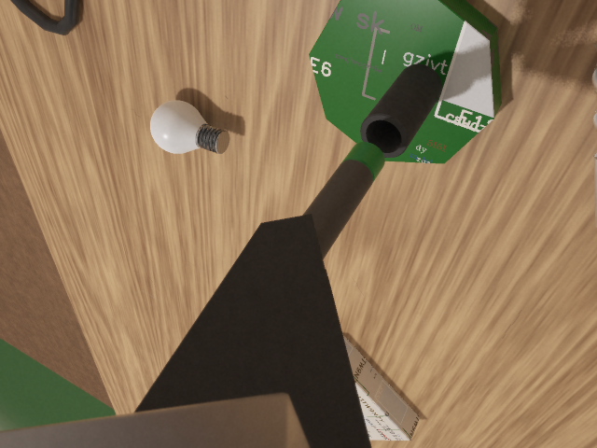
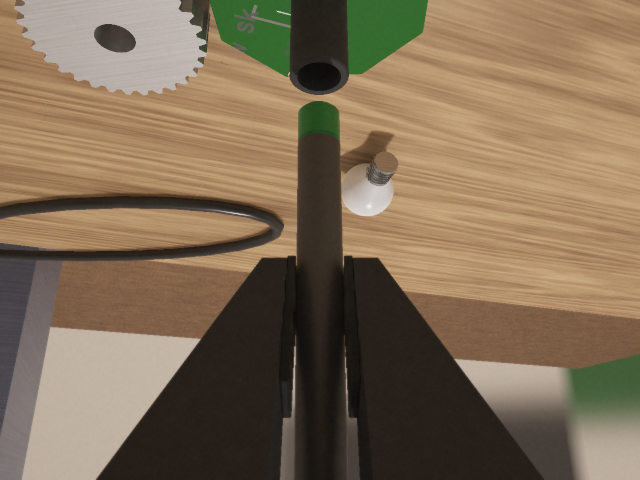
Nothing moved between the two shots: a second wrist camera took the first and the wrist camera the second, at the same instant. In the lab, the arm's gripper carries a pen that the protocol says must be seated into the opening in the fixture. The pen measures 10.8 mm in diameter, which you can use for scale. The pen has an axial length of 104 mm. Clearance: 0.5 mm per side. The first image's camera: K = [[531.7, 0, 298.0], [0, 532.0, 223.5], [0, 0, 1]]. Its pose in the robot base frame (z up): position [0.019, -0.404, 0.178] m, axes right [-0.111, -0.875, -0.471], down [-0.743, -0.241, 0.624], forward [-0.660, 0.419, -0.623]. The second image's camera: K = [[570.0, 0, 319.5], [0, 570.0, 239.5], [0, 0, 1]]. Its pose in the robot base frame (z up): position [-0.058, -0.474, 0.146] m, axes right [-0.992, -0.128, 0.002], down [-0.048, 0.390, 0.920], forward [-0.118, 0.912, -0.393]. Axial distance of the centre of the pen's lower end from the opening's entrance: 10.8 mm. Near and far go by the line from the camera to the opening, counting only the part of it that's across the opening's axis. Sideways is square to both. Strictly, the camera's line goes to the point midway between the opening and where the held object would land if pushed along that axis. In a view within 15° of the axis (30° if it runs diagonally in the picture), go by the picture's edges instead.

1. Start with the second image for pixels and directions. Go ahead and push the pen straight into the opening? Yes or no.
Yes. It's lined up and straight, so push it straight in.
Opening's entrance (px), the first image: [383, 136]
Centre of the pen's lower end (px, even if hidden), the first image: [369, 155]
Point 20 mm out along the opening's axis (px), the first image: [357, 173]
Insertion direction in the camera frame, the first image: [0.47, -0.62, 0.62]
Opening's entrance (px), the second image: [319, 77]
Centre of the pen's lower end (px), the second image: [318, 111]
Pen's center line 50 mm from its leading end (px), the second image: [319, 294]
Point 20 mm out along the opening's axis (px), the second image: [319, 140]
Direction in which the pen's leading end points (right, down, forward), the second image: [-0.01, -0.92, 0.40]
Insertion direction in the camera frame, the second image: [0.00, -0.92, 0.39]
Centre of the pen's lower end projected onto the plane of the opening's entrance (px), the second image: [318, 77]
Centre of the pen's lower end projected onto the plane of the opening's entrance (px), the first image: [382, 136]
